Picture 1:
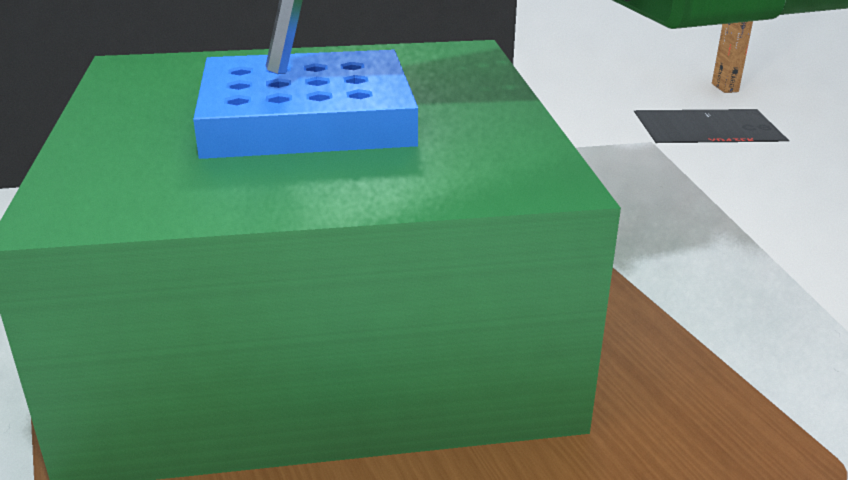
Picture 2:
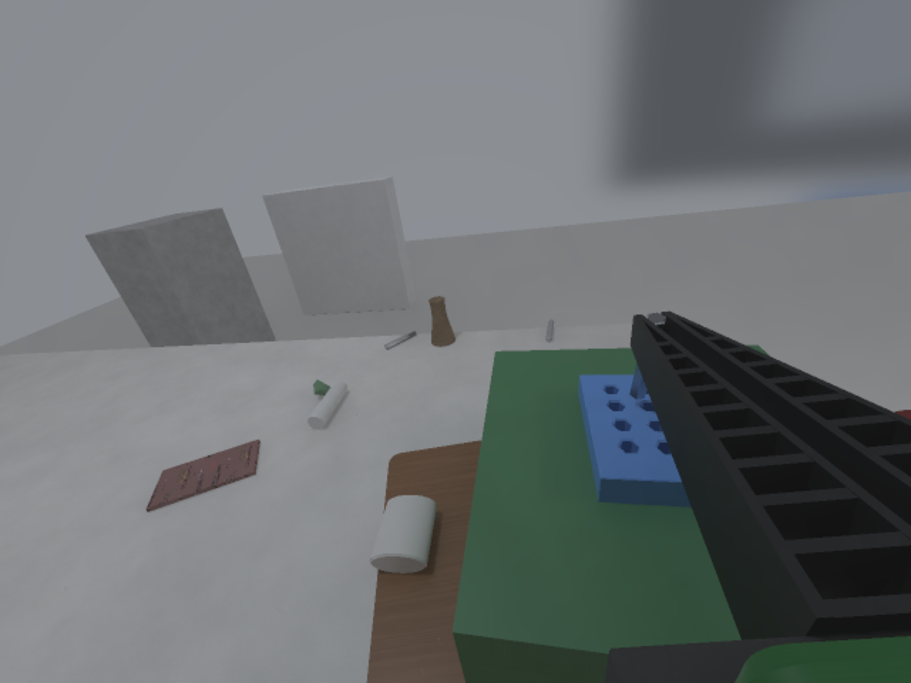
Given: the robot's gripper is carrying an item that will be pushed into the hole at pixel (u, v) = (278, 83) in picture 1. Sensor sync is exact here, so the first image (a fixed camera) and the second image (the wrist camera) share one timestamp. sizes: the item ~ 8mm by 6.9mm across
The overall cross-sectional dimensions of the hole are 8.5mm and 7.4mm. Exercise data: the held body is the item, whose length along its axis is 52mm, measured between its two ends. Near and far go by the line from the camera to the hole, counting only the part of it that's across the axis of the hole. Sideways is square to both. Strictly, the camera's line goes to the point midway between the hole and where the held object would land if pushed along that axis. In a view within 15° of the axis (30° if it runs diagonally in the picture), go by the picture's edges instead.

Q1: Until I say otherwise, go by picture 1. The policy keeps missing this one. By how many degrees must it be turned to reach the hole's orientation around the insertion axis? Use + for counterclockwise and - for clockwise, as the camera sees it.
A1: -10°
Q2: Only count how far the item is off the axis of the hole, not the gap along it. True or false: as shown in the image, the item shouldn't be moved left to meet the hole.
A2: True
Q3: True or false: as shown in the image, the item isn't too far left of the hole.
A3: False
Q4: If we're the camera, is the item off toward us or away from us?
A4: toward us
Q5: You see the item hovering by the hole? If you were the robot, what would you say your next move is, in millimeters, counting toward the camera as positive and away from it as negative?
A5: -6 mm
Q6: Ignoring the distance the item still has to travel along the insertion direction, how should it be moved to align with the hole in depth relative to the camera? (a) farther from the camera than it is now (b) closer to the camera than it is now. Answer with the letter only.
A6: a
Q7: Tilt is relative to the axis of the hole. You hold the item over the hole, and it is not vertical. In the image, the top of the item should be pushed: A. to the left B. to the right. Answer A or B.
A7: A
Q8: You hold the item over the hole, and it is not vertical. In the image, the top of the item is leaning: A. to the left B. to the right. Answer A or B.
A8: B
